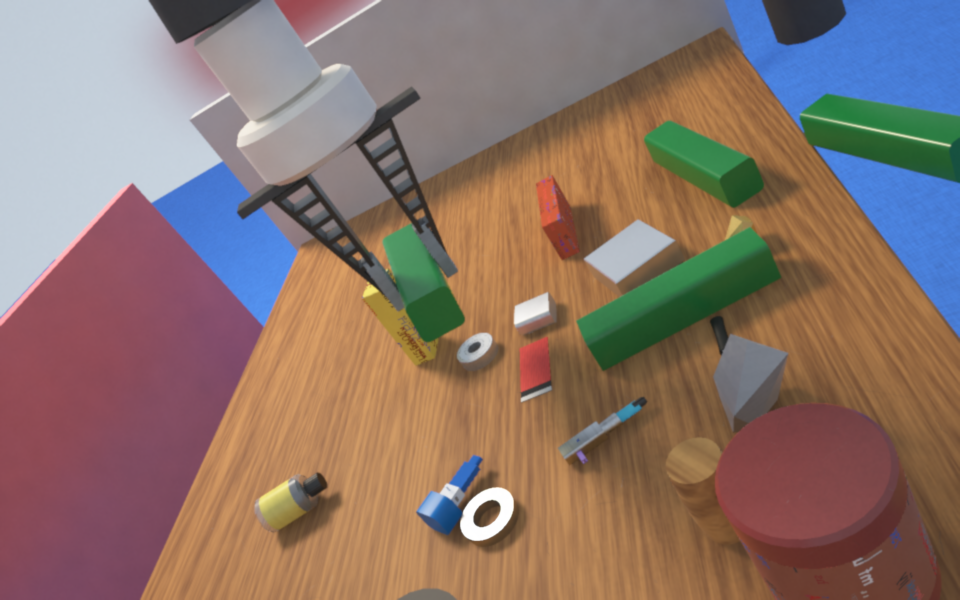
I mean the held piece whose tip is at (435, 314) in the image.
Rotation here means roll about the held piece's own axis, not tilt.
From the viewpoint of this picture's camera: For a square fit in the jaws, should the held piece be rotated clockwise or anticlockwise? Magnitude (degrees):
Anticlockwise, 6 degrees

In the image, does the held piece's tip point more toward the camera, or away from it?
Toward
